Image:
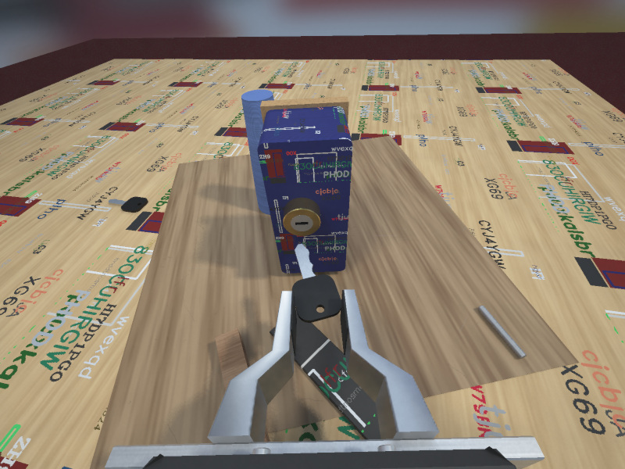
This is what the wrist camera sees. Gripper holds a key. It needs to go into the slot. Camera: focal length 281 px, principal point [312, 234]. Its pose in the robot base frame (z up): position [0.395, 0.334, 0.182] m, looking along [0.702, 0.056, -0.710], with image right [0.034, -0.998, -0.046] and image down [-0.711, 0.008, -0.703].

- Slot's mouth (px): [301, 223]
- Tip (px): [299, 244]
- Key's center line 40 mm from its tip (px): [320, 311]
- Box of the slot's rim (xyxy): [295, 221, 308, 224]
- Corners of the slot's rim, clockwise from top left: [295, 222], [308, 221], [308, 224], [295, 224]
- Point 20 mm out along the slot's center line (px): [301, 248]
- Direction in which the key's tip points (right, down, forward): [-0.27, -0.76, 0.59]
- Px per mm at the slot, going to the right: 1.7

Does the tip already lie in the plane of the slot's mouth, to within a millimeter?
No
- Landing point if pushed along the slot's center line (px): [300, 223]

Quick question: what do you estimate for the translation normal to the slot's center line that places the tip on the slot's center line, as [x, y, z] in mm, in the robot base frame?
[0.0, -0.9, 0.0]

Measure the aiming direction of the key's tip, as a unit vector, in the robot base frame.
[0.95, 0.30, 0.13]

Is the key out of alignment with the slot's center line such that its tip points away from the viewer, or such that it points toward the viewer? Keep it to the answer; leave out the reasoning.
Toward

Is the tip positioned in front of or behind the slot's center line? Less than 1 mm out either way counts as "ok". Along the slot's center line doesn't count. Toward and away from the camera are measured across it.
ok

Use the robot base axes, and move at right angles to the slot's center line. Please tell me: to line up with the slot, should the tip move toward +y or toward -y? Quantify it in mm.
-y, 0.9 mm

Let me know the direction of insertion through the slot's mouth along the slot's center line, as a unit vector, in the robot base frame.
[1.00, 0.05, 0.00]
